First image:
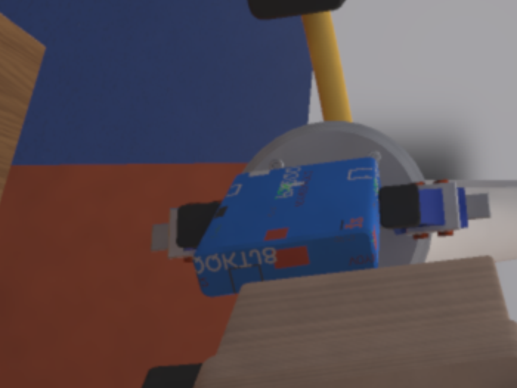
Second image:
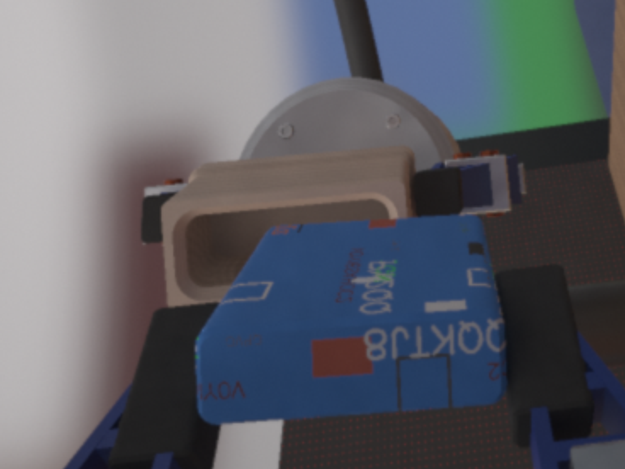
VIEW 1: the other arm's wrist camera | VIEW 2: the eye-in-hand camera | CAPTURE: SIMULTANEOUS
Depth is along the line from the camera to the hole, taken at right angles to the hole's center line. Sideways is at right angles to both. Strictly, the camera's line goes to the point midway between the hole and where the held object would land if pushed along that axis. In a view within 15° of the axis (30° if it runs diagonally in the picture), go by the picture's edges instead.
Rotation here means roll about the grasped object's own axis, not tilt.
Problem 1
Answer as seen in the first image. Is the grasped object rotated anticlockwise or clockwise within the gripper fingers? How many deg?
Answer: anticlockwise, 2.7°
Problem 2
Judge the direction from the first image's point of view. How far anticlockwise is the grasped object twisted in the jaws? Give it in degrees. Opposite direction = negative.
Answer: 2.7
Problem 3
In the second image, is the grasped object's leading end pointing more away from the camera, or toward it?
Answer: away
